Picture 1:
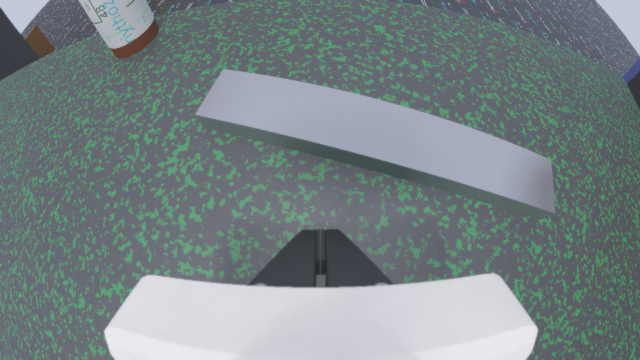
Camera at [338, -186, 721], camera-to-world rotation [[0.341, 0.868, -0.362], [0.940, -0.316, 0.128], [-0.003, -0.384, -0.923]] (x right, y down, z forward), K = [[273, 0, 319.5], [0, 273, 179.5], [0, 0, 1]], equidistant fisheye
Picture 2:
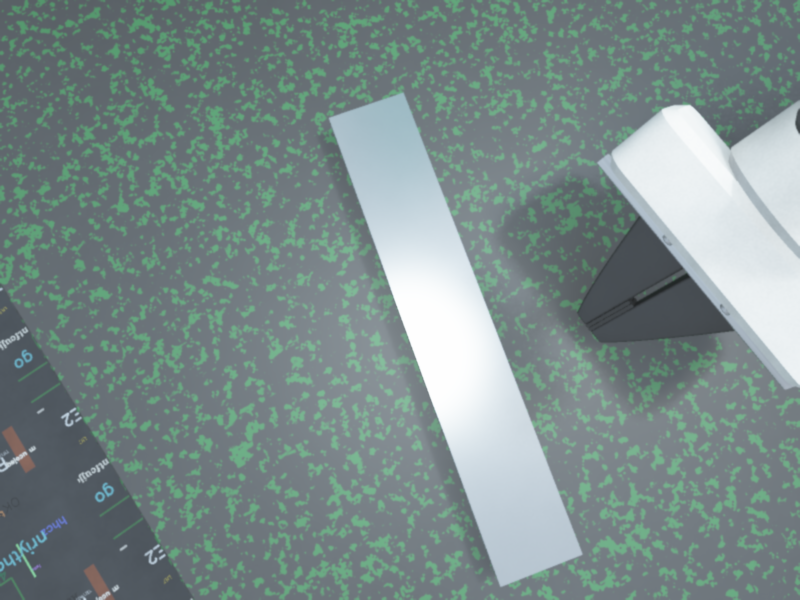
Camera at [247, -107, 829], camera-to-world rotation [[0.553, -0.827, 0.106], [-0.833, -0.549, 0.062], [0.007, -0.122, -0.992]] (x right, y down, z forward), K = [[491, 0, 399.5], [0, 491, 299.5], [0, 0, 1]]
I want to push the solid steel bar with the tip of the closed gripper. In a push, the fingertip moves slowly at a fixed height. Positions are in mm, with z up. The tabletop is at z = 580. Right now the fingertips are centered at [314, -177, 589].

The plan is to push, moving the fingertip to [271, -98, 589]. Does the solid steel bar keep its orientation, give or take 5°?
No
